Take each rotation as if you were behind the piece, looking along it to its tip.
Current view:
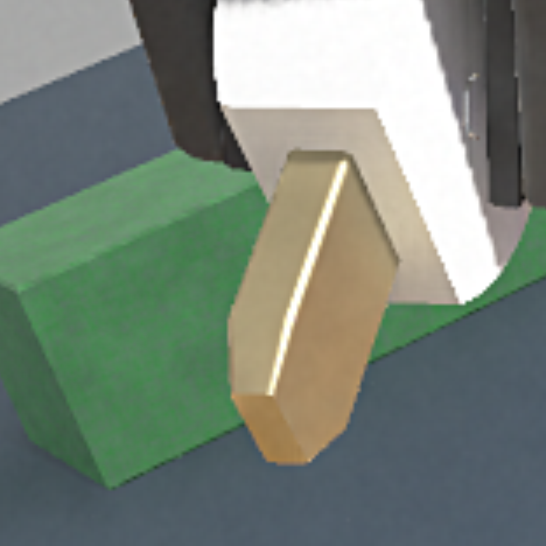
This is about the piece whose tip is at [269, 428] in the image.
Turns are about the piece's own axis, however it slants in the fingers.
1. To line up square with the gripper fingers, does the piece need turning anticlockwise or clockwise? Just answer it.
Anticlockwise
